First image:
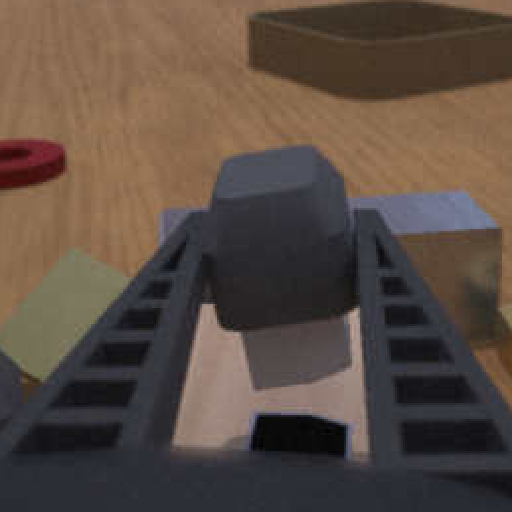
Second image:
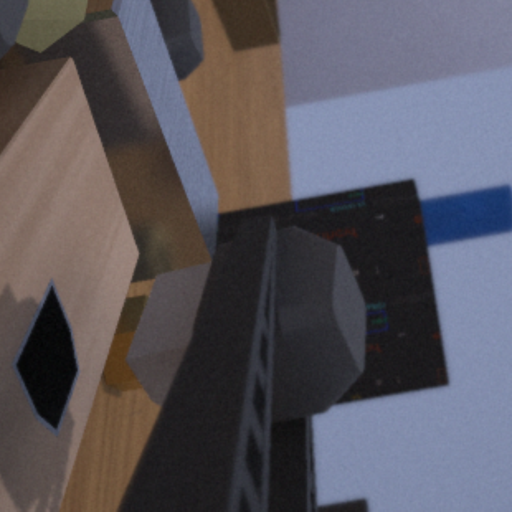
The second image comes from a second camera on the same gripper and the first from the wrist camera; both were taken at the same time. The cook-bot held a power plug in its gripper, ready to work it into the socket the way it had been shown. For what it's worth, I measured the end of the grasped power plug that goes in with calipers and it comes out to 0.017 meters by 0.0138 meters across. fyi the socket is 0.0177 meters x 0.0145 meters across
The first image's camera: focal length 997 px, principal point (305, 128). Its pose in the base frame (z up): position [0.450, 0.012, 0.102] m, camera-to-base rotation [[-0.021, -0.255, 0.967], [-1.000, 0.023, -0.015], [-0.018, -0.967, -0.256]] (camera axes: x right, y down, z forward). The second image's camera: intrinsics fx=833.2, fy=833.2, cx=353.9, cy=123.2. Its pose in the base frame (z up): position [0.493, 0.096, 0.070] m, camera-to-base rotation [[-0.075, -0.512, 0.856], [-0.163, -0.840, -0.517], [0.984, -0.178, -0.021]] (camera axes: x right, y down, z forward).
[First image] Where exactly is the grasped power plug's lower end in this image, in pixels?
(304, 350)
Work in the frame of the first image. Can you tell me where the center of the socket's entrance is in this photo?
(297, 447)
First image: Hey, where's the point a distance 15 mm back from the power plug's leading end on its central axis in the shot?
(285, 260)
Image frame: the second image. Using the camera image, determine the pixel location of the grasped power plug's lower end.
(161, 349)
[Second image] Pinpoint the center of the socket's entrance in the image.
(51, 361)
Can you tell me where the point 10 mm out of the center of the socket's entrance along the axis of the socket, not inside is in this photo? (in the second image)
(118, 349)
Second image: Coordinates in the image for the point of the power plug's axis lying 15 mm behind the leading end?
(257, 328)
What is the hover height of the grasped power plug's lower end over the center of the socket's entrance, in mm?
16
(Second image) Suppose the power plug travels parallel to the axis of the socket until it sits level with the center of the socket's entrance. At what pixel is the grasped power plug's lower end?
(54, 367)
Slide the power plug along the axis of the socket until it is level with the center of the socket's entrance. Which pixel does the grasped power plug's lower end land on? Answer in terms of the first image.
(305, 447)
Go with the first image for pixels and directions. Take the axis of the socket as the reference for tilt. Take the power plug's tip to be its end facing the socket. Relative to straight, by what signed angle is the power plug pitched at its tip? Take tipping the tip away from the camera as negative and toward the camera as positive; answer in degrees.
-6°
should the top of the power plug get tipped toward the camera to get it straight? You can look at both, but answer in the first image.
no
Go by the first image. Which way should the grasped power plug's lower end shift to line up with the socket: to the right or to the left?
Left
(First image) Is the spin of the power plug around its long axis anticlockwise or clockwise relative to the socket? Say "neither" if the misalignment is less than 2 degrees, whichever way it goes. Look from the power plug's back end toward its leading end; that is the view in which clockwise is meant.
Anticlockwise
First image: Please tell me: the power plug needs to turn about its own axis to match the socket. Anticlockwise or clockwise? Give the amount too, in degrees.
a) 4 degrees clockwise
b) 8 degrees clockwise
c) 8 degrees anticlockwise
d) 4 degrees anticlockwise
a
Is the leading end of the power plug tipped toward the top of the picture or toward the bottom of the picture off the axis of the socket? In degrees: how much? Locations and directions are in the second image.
2 degrees down
